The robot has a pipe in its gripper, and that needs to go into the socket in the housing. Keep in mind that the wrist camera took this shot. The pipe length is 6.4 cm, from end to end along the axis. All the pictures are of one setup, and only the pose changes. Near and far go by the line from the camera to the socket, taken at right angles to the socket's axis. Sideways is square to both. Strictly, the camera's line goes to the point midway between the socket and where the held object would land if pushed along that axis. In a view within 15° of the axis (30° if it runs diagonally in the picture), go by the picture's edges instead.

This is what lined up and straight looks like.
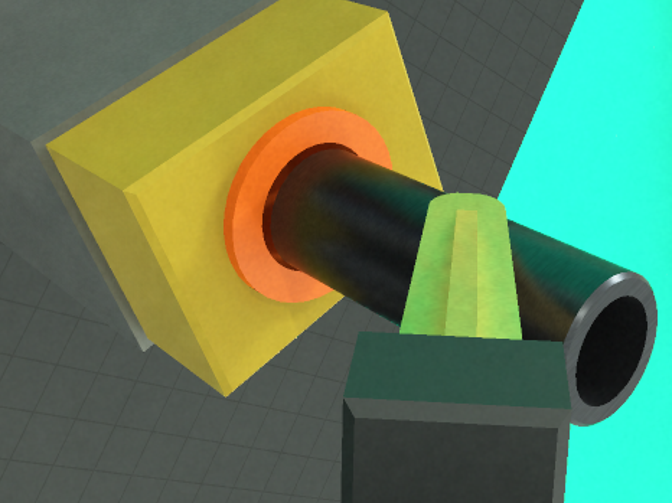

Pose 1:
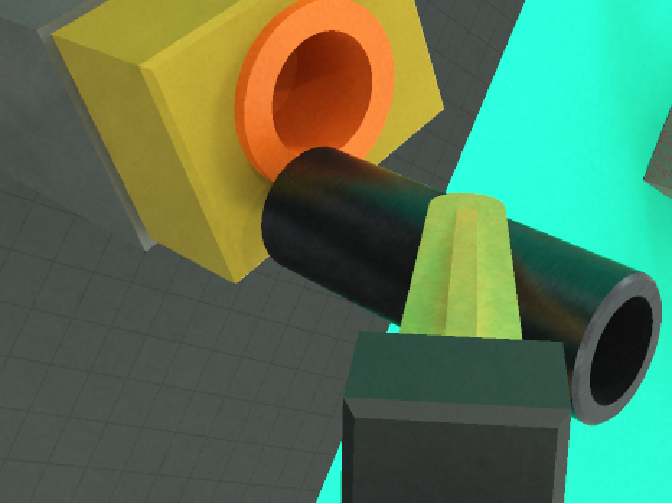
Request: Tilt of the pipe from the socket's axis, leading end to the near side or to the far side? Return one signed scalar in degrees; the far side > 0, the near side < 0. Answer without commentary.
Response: -1.7
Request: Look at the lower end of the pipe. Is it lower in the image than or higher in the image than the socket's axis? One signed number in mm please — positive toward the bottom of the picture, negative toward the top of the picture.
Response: +19.2
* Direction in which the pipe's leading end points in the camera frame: [-0.76, -0.22, 0.61]

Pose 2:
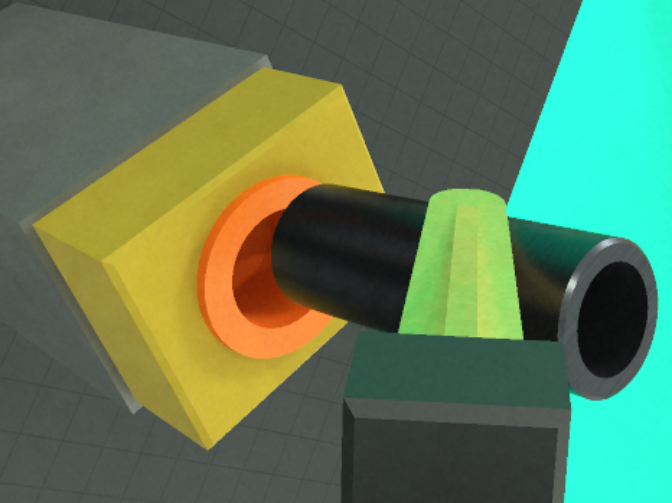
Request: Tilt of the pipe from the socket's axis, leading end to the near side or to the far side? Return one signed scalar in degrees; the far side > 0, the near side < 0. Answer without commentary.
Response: +2.7
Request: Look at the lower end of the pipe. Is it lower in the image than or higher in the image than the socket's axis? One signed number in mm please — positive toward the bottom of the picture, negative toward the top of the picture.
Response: -6.3
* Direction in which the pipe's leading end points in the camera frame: [-0.71, -0.03, 0.70]

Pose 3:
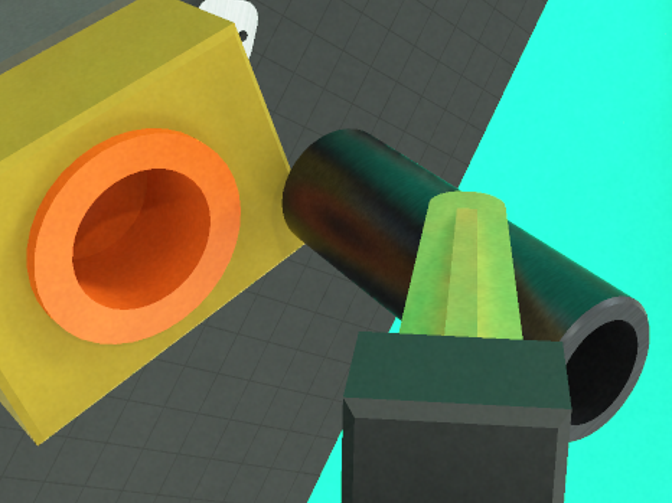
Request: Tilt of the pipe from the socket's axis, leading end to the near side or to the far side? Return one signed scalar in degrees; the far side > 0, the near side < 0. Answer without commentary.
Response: +0.1
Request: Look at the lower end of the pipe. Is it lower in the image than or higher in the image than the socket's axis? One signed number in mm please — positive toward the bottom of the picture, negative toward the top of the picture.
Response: -23.8
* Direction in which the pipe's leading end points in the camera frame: [-0.64, -0.31, 0.70]
